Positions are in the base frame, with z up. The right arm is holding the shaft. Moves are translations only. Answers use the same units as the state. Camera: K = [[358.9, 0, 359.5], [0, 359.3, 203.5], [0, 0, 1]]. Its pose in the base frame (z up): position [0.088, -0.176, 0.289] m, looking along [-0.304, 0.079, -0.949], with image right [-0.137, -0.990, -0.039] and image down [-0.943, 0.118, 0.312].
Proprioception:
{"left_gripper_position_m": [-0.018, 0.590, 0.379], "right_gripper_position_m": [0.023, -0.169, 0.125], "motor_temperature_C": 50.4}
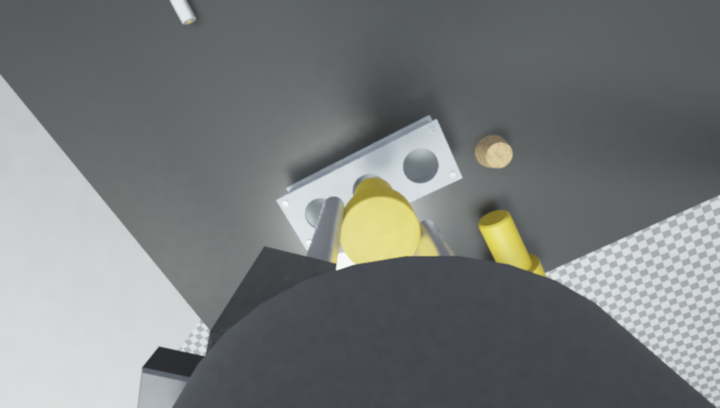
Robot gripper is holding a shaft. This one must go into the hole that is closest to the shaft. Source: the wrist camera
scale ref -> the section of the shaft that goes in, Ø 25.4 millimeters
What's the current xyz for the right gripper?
[0.023, -0.169, 0.125]

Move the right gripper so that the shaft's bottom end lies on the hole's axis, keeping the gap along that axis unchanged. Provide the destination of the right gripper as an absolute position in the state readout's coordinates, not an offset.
[0.017, -0.165, 0.125]

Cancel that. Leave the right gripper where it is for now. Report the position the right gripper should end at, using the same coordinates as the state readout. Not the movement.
[0.023, -0.169, 0.125]
